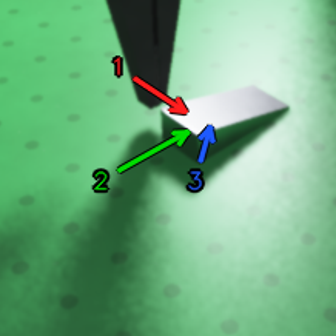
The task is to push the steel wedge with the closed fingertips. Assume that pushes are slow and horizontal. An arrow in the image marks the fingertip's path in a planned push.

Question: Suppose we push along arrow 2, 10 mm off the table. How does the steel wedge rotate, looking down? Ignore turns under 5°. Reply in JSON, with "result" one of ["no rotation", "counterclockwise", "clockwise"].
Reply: {"result": "no rotation"}

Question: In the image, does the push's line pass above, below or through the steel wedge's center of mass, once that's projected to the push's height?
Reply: Through it

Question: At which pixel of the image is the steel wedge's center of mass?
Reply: (215, 120)

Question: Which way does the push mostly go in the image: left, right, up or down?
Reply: right

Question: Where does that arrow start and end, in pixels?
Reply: From (119, 170) to (187, 132)
